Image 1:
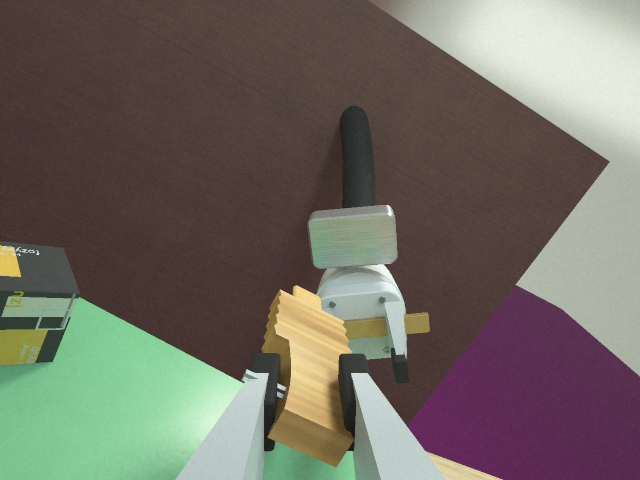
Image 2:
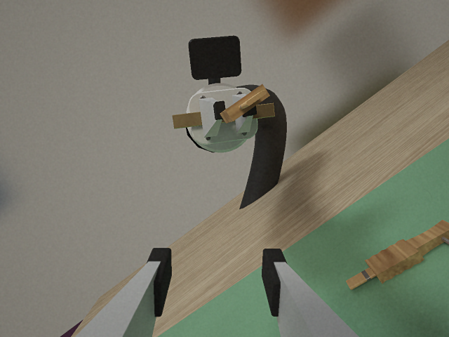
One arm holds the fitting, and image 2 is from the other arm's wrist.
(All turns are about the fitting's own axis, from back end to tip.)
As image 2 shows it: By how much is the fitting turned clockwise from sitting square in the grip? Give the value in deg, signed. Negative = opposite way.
-27
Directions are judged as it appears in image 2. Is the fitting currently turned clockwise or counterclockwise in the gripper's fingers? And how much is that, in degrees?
Counterclockwise, 27 degrees
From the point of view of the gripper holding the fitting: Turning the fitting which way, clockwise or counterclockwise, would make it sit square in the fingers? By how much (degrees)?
Counterclockwise, 27 degrees
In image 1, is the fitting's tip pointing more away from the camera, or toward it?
Away
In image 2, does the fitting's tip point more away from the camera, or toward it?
Toward
